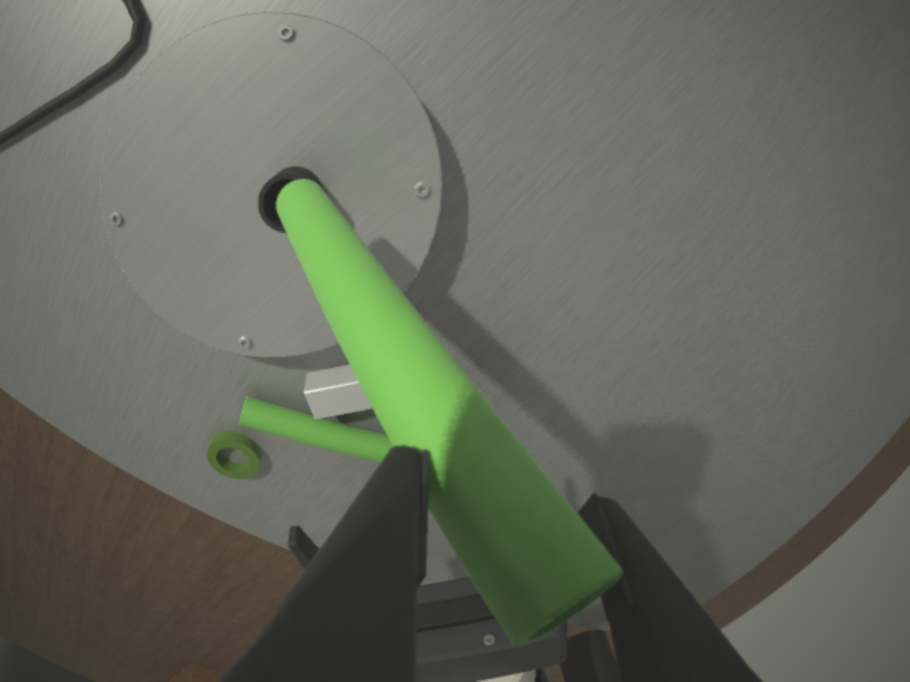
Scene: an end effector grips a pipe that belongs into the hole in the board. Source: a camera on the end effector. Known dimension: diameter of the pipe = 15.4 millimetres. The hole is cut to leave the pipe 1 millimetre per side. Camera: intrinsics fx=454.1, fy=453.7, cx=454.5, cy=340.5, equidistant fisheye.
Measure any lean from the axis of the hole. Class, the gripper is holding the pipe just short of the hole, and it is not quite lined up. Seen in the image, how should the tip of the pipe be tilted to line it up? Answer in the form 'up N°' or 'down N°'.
down 9°
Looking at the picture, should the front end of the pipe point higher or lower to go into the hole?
lower
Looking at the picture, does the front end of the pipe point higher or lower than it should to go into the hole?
higher
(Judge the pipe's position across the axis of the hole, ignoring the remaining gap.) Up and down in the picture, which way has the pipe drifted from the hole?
Up
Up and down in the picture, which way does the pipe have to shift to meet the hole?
Down
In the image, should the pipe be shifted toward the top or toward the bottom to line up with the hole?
Toward the bottom
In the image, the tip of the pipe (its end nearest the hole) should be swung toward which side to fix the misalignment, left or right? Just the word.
right
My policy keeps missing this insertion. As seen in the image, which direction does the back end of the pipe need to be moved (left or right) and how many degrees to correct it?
Left, 19 degrees
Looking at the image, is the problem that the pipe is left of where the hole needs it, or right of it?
It's right of it.
